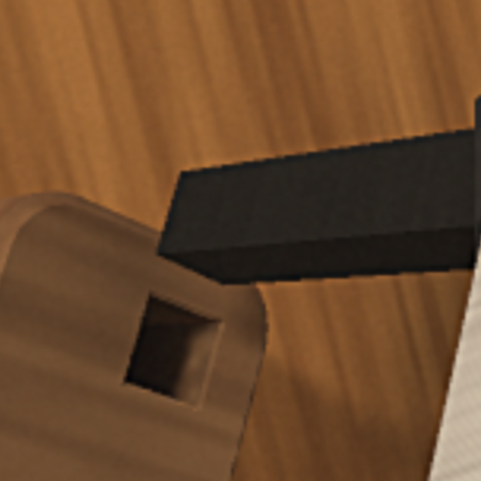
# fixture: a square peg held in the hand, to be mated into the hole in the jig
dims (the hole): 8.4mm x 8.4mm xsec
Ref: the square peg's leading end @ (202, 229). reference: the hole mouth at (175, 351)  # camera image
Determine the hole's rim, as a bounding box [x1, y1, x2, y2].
[126, 294, 221, 407]
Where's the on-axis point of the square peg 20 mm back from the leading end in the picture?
(353, 213)
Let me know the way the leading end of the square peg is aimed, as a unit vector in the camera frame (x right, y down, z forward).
[-0.74, 0.09, 0.66]
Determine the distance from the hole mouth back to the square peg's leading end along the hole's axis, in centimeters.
0.67
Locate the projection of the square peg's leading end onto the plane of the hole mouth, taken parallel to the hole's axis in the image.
(160, 233)
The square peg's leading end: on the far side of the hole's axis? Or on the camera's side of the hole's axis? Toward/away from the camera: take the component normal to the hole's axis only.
Camera's side
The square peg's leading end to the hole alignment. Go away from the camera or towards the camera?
Away
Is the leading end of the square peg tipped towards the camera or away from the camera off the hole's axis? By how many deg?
2.2° towards
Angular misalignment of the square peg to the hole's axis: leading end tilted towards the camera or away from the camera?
Towards
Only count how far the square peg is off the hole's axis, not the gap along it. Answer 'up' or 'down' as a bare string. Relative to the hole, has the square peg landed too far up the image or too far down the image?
up
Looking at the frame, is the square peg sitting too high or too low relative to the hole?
Too high
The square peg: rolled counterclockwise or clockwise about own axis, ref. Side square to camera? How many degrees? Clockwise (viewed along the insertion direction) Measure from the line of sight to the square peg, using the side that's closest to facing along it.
26.7° clockwise
